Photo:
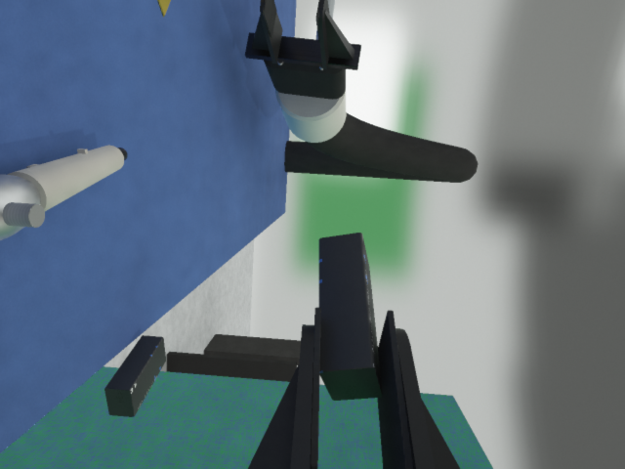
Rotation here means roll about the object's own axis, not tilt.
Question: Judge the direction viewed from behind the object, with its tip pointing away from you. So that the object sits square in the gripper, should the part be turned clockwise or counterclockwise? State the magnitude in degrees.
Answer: clockwise, 14°
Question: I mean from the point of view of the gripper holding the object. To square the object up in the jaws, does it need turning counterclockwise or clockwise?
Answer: clockwise
